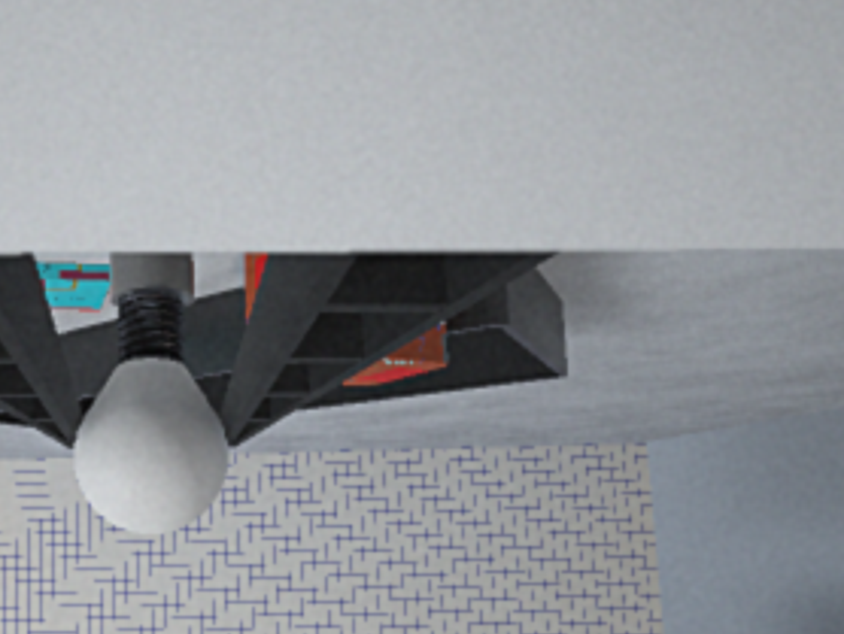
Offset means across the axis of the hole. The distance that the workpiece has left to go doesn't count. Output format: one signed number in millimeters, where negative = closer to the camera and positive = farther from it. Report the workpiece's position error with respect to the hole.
-4.3

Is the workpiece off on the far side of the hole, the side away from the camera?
No

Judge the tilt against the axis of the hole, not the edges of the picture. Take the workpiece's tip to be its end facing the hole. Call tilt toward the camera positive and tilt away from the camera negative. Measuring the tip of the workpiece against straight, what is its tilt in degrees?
-6.1°
